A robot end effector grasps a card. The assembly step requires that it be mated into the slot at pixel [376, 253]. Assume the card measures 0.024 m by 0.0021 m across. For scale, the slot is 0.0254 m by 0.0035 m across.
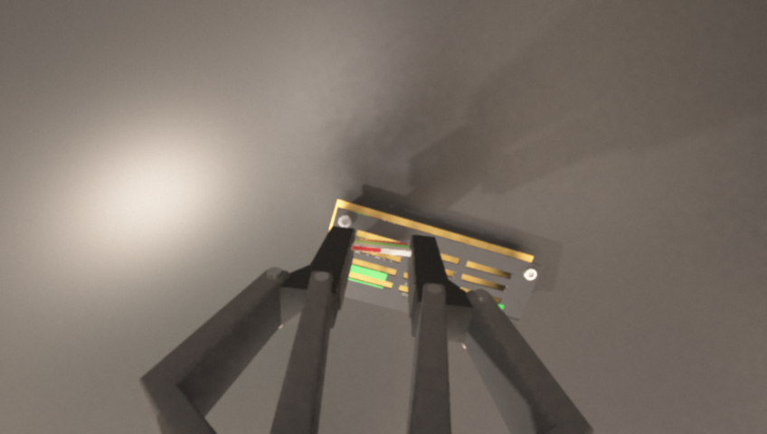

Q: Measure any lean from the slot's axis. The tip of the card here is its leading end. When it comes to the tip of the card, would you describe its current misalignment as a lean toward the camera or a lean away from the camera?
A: Away
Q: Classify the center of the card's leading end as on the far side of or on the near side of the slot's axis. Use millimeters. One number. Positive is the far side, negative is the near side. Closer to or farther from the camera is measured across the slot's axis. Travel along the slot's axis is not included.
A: -6
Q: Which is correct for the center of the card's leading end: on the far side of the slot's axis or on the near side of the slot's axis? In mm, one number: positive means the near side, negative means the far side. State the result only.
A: 6
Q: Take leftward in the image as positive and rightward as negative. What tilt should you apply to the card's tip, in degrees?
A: 2°
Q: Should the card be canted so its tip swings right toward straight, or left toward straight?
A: Left
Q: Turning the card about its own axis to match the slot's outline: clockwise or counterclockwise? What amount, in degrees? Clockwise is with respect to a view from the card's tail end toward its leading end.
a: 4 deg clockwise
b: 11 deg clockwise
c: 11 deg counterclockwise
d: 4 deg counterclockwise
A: b
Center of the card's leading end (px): [382, 242]
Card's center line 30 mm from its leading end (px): [381, 250]
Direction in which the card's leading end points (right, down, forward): [0.01, -0.03, 1.00]
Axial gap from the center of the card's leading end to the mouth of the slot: 1 mm
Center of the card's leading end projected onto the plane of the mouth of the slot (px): [382, 241]
